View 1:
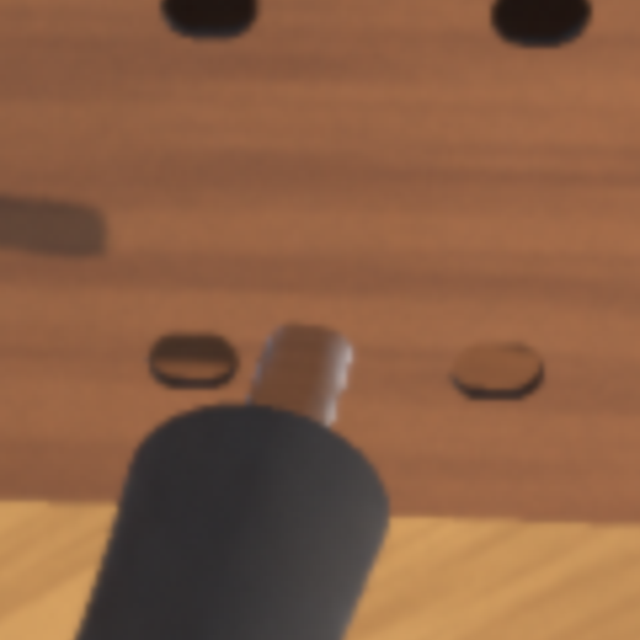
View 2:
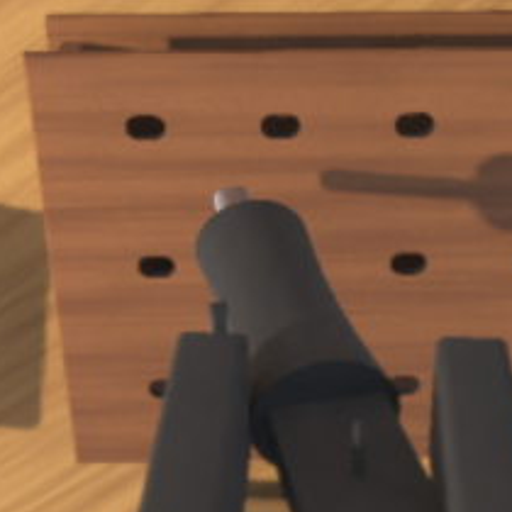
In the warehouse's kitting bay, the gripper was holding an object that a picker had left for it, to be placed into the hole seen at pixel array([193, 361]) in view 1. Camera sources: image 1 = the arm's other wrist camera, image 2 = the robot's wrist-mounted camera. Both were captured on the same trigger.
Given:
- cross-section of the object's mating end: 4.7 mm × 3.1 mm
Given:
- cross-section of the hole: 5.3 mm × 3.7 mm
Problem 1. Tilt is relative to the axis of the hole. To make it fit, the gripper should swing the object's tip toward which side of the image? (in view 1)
Left
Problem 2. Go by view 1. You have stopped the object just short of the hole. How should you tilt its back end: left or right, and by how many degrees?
Right, 12°
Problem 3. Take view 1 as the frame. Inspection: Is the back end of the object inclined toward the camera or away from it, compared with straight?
The back end is inclined 5° away from the camera.
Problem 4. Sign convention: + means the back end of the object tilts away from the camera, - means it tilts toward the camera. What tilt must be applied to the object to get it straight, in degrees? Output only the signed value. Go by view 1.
-5
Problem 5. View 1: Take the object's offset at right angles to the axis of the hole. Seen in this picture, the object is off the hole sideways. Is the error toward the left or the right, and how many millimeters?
Toward the right, 6 mm
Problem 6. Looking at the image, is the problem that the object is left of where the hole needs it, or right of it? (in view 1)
It's right of it.
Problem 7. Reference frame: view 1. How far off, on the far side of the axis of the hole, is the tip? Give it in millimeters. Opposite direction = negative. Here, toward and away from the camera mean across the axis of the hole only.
-5
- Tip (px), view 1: (310, 348)
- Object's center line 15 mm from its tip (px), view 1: (254, 507)
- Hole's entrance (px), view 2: (280, 126)
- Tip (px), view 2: (232, 198)
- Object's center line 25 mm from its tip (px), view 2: (270, 287)
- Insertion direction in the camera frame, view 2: [-0.02, -0.46, 0.89]
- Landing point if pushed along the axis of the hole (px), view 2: (235, 164)
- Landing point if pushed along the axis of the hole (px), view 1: (304, 278)
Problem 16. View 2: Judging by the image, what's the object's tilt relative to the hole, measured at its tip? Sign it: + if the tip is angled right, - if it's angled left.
-11°
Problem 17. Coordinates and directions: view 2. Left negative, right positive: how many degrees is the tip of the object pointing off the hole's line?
-11°
